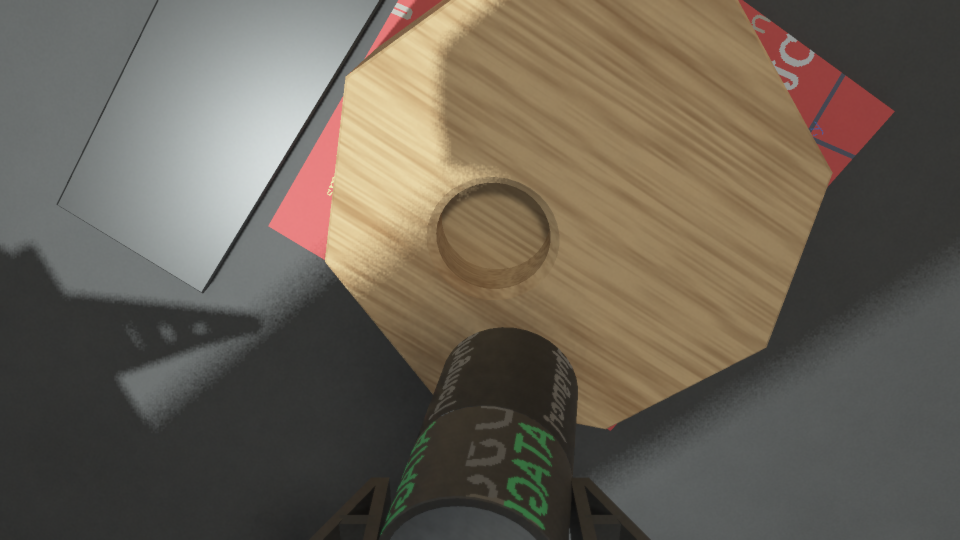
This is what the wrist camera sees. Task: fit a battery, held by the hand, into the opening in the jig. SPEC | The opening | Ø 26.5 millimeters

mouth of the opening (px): (492, 240)
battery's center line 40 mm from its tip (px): (478, 528)
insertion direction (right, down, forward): [0.07, -0.41, 0.91]
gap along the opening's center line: 42.6 mm
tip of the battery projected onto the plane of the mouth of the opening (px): (515, 290)

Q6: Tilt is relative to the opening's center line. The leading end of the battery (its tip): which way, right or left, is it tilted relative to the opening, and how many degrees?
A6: Right, 4.2°

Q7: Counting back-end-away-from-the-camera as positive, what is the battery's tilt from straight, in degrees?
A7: -1.7 degrees

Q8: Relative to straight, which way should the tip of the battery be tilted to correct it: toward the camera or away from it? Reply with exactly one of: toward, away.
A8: toward

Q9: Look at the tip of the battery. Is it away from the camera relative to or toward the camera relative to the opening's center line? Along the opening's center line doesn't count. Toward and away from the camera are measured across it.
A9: away

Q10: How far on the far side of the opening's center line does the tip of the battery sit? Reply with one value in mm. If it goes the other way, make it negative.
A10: 11.9
